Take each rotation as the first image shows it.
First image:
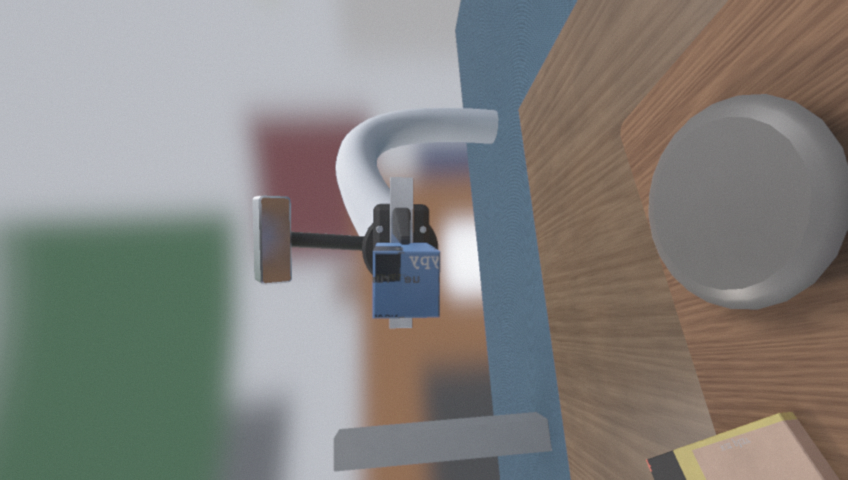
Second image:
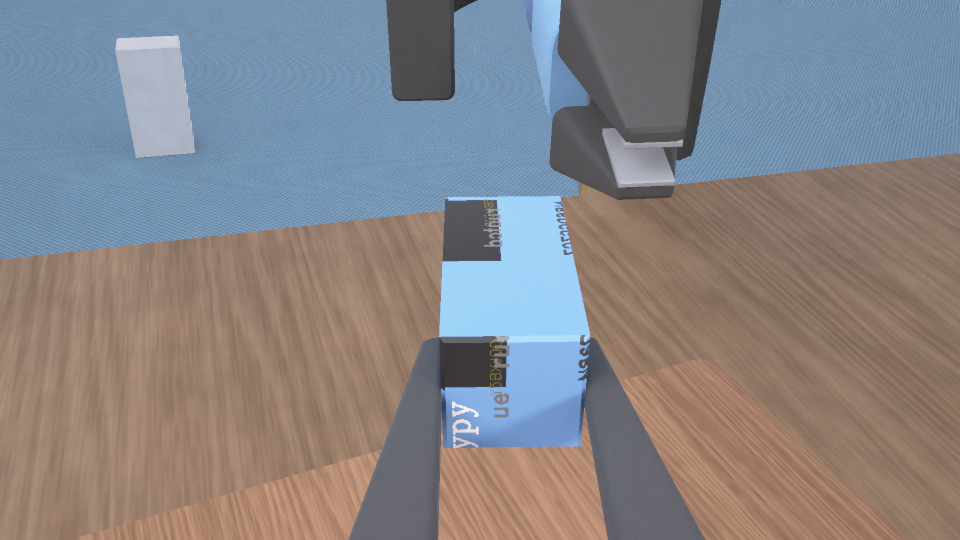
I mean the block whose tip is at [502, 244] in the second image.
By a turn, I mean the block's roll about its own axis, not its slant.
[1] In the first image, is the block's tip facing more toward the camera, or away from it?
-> toward
